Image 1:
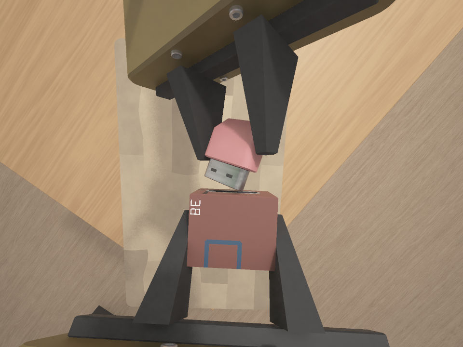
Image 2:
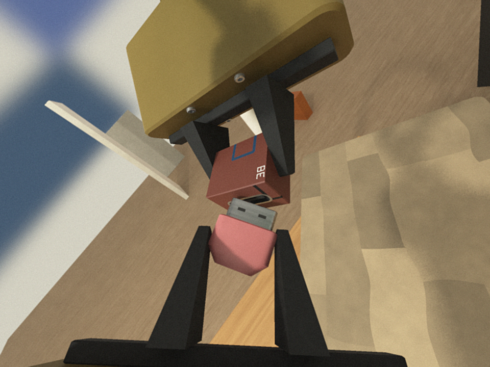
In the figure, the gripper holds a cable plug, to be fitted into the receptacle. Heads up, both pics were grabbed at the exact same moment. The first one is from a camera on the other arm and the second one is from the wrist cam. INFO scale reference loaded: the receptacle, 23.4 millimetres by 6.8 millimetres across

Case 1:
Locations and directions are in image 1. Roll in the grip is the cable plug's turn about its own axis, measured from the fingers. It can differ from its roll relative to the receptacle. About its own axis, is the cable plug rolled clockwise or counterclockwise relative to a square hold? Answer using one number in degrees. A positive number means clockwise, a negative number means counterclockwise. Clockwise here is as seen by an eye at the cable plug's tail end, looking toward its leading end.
-2
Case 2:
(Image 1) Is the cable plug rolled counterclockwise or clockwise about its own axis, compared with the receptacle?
Clockwise
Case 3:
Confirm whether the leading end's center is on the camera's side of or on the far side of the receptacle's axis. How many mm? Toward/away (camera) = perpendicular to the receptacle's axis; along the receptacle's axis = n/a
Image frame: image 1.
Camera's side, 2 mm
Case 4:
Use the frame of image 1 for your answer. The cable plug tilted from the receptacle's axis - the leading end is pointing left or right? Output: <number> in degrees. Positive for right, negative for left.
-17
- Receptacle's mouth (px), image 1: [233, 191]
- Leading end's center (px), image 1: [222, 183]
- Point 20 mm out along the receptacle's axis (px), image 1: [234, 149]
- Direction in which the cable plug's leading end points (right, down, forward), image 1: [-0.33, 0.94, 0.02]
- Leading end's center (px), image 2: [254, 205]
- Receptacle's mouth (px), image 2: [248, 201]
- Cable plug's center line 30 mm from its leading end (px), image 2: [233, 268]
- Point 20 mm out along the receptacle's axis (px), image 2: [244, 240]
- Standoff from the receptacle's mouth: 4 mm
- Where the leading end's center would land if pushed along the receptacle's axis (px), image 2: [255, 198]
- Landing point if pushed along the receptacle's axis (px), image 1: [221, 191]
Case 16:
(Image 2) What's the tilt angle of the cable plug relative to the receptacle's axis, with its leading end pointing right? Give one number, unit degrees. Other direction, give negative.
13
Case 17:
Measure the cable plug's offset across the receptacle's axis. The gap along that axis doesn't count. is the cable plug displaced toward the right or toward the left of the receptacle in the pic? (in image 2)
toward the right
